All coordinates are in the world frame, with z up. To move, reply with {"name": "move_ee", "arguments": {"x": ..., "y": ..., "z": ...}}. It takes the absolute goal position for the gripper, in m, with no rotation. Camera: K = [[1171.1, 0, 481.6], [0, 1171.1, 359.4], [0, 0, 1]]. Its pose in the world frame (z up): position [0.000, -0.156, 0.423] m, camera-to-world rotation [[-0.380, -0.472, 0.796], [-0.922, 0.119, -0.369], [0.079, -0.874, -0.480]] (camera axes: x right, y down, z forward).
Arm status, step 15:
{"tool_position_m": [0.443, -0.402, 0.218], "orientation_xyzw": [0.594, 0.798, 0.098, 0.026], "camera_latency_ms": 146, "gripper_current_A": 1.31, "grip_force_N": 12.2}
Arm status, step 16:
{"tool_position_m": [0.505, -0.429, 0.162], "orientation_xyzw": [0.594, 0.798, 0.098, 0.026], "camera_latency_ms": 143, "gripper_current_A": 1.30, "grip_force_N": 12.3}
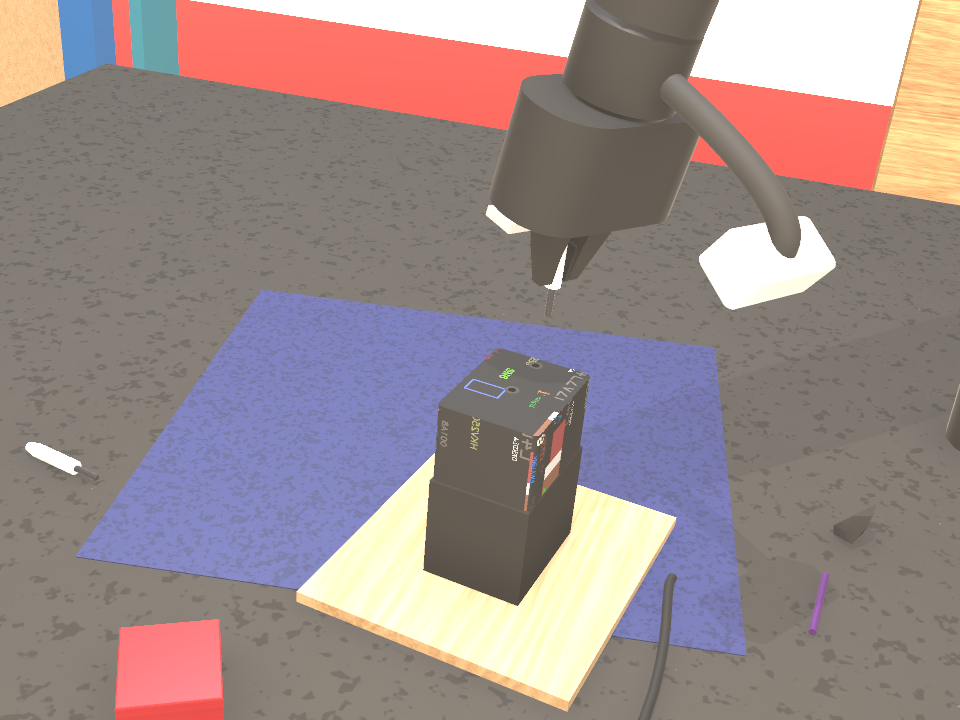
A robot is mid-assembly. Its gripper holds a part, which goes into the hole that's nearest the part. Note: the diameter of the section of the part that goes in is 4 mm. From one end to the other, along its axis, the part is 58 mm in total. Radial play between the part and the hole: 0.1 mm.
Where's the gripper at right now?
[0.505, -0.429, 0.162]
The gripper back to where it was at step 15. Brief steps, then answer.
Now at [0.505, -0.429, 0.162]
Move by [-0.062, 0.027, 0.056]
x: 0.505 - 0.062 = 0.443
y: -0.429 + 0.027 = -0.402
z: 0.162 + 0.056 = 0.218
Answer: {"name": "move_ee", "arguments": {"x": 0.443, "y": -0.402, "z": 0.218}}
